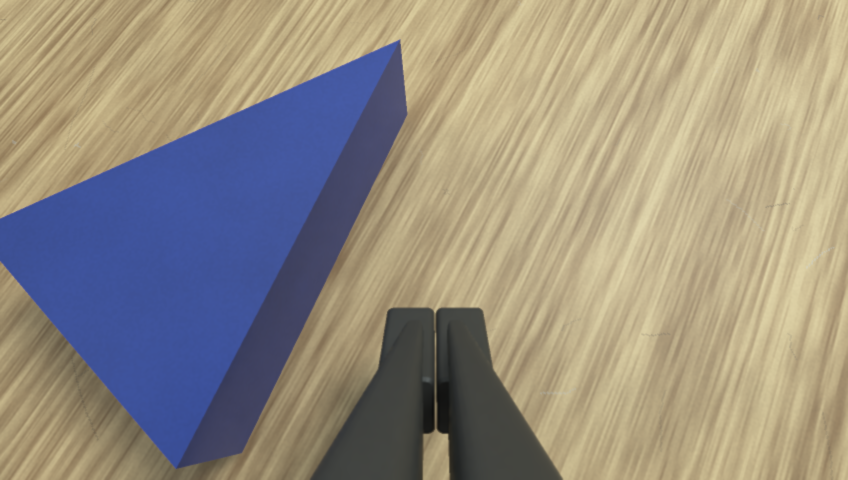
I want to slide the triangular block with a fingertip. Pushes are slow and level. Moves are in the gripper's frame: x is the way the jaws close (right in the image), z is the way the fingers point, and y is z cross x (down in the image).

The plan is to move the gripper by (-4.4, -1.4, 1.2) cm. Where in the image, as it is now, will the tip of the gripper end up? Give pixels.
(231, 246)

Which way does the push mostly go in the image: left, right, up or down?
left

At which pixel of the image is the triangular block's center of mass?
(223, 249)

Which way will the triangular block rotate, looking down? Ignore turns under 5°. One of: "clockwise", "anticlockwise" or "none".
none

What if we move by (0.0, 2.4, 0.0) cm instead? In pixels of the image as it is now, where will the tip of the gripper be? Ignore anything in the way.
(435, 423)

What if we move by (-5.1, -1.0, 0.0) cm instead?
(178, 290)

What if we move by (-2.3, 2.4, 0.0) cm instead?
(332, 423)

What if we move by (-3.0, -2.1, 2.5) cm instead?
(305, 194)
